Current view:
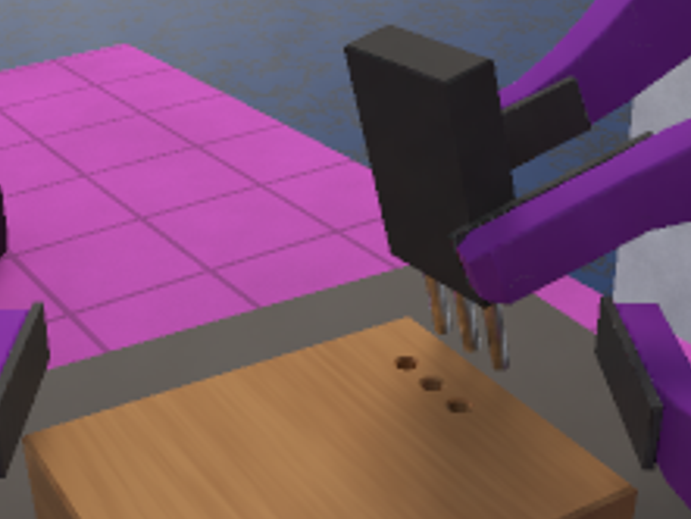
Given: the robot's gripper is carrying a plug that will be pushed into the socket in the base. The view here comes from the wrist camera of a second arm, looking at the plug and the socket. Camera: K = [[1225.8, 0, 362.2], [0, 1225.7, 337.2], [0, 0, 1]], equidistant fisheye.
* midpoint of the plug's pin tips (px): (471, 347)
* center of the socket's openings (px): (432, 383)
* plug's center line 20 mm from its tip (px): (444, 198)
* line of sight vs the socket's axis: 57.6°
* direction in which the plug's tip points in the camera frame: [0.20, 0.78, 0.59]
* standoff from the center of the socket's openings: 1.2 mm
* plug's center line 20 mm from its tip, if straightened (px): (480, 184)
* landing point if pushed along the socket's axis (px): (471, 356)
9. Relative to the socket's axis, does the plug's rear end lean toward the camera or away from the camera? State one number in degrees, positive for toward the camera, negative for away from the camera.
+8.0
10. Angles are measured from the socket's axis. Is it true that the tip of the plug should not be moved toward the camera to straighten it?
No
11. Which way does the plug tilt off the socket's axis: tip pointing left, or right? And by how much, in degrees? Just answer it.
10.8° right
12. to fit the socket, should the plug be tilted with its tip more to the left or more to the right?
left
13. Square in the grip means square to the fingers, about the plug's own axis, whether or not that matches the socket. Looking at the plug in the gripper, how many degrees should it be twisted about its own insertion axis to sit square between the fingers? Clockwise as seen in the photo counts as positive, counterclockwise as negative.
18.3°
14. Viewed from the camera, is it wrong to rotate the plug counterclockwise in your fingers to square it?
Yes
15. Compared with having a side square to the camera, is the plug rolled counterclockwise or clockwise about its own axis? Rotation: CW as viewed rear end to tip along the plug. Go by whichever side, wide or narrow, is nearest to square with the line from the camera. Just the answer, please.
counterclockwise
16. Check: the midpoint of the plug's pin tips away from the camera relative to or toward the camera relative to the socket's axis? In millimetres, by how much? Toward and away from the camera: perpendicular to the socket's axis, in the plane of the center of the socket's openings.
6.2 mm away
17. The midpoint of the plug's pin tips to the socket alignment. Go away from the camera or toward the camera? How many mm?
6.2 mm toward
